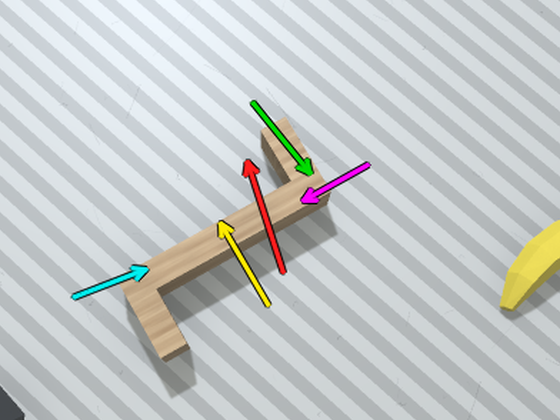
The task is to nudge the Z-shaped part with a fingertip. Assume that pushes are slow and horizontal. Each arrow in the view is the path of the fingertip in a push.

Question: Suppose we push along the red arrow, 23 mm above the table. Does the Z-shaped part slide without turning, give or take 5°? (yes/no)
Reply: no
